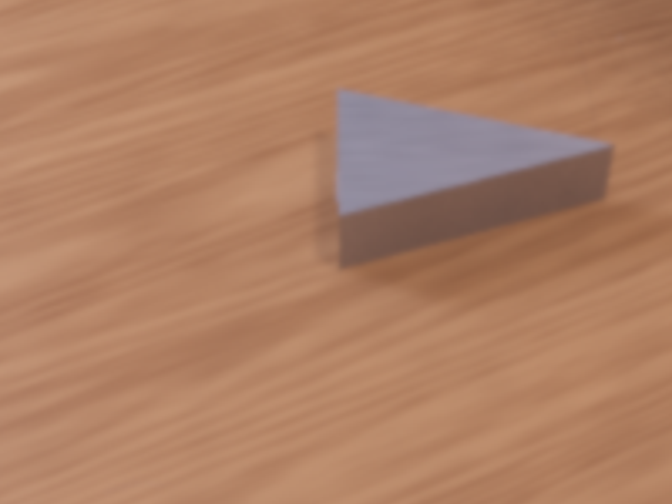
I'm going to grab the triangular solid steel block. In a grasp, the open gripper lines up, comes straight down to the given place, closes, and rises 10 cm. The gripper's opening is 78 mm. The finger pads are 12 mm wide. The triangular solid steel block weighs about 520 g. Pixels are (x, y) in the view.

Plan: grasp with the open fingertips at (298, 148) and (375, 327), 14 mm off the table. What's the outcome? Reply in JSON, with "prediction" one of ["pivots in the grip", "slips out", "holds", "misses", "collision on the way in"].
{"prediction": "slips out"}
